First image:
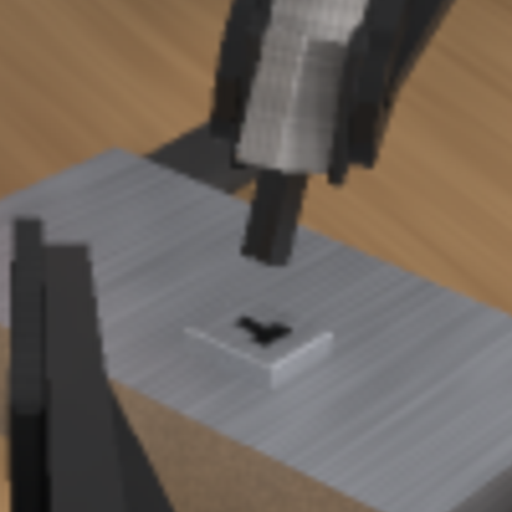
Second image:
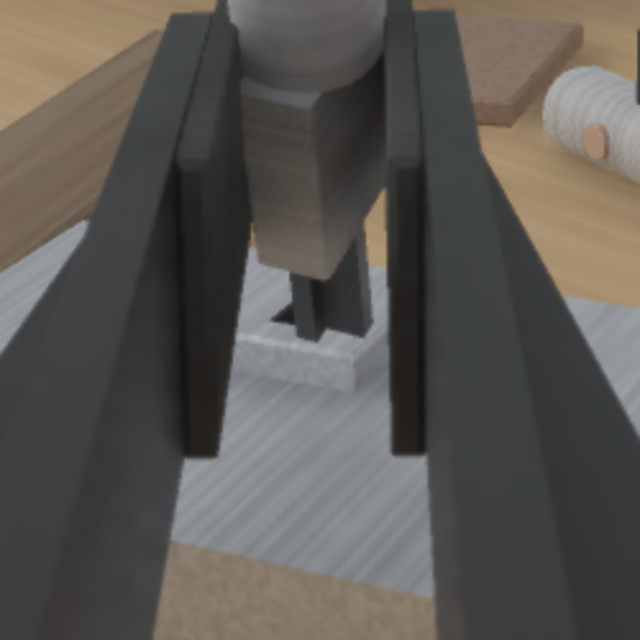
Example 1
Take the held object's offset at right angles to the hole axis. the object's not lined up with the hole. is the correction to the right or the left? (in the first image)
to the right
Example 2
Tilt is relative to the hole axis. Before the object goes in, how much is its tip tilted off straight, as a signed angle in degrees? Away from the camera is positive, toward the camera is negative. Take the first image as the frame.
-21°
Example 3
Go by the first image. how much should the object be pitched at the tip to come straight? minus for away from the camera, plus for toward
-21°
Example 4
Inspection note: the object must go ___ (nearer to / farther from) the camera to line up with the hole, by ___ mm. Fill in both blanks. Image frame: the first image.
Nearer to, 10.8 mm
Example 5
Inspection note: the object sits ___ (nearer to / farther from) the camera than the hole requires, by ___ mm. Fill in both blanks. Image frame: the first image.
Farther from, 10.8 mm
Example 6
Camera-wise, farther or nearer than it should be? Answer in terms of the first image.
Farther
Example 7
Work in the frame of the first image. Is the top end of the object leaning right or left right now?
Right
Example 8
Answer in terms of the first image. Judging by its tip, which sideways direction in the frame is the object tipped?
Left
